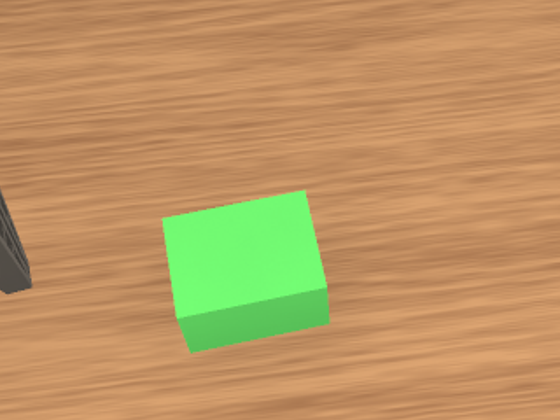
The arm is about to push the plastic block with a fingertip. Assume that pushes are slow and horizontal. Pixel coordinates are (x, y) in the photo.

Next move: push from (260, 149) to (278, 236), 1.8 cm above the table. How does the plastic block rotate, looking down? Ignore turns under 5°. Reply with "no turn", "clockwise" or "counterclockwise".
clockwise
